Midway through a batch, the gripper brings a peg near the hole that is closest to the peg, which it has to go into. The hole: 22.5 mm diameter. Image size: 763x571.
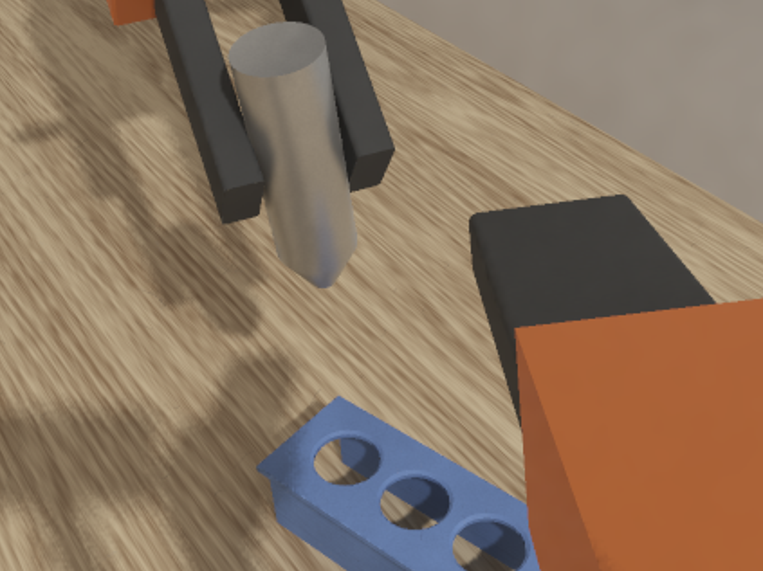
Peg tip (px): [324, 278]
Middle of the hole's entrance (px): [346, 457]
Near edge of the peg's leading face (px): [325, 288]
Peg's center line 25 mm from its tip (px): [310, 210]
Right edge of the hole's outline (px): [379, 453]
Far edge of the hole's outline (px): [344, 432]
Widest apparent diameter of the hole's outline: 67 px
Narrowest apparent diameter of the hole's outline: 50 px
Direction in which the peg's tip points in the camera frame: [0.13, 0.66, 0.74]
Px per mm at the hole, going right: 3.0
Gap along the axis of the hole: 80 mm
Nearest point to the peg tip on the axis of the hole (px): [329, 270]
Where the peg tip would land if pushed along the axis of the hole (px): [342, 465]

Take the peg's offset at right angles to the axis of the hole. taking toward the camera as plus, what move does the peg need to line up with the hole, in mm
-4 mm

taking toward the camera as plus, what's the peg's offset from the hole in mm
+4 mm

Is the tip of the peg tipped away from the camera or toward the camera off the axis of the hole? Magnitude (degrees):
5° away

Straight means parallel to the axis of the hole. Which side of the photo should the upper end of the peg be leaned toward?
The right.

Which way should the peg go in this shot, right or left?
It should go right.

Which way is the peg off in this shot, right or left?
It's off to the left.
